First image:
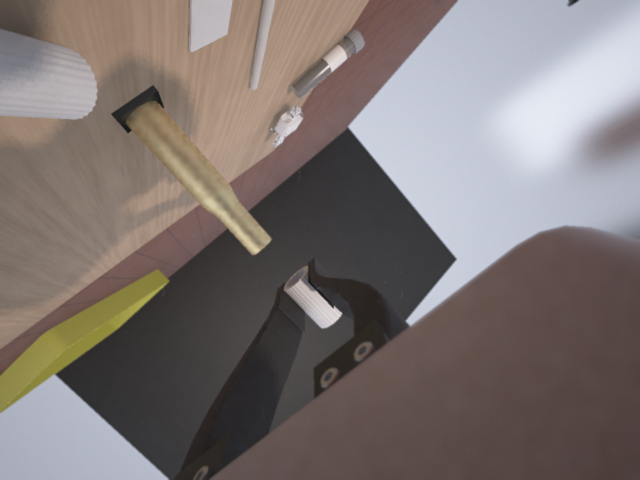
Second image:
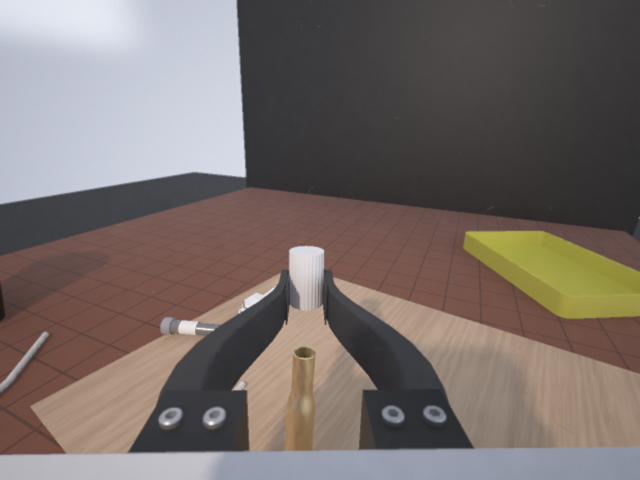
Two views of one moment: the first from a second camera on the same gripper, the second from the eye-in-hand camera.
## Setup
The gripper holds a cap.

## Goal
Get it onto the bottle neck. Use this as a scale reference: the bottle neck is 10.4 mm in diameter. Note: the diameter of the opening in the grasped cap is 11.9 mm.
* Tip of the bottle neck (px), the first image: (262,246)
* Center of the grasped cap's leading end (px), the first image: (296,277)
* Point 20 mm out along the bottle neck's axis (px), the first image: (292,281)
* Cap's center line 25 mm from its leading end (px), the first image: (332,315)
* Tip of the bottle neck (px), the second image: (304,352)
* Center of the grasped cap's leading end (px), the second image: (306,302)
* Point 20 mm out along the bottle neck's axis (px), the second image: (306,312)
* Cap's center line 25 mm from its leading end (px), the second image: (306,250)
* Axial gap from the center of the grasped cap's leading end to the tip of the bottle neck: 21.7 mm
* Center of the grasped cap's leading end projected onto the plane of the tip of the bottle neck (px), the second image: (303,345)
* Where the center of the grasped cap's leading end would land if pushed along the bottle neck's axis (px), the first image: (264,242)

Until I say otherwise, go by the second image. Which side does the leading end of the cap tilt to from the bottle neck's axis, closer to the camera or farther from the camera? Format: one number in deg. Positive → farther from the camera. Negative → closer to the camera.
2

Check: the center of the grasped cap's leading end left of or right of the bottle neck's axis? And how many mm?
Left, 0.6 mm

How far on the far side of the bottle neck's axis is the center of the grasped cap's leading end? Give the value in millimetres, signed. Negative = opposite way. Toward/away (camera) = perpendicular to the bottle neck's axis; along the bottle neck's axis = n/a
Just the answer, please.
6.1

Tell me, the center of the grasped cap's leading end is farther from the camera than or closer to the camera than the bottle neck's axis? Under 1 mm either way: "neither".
Farther

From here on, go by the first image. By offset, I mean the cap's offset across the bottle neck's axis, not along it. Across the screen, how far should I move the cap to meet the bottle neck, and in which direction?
2.1 mm to the left
